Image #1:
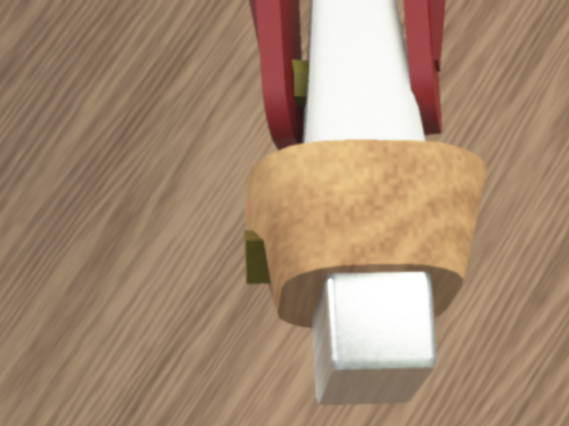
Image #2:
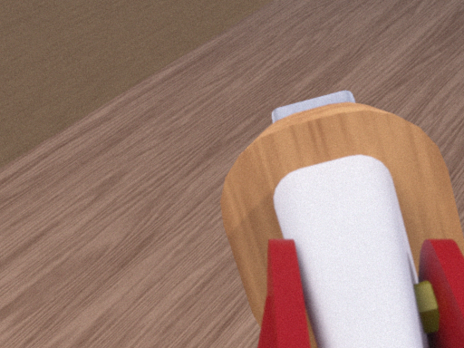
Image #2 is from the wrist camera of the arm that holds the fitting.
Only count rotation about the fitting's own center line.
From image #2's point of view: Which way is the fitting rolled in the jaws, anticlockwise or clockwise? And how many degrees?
anticlockwise, 16°
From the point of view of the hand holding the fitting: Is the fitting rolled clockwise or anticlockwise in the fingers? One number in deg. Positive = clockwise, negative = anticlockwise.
-16
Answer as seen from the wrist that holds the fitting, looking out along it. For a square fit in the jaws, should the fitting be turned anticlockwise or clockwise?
clockwise
